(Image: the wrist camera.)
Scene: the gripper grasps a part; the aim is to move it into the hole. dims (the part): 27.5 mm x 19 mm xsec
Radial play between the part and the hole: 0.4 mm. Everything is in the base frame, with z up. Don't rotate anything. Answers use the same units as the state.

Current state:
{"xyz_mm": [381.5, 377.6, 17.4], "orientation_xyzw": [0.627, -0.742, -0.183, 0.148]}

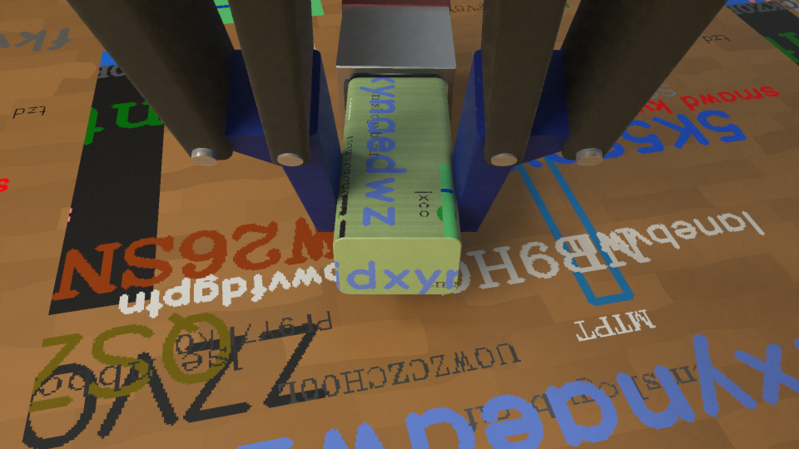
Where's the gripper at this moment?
[381.5, 377.6, 17.4]
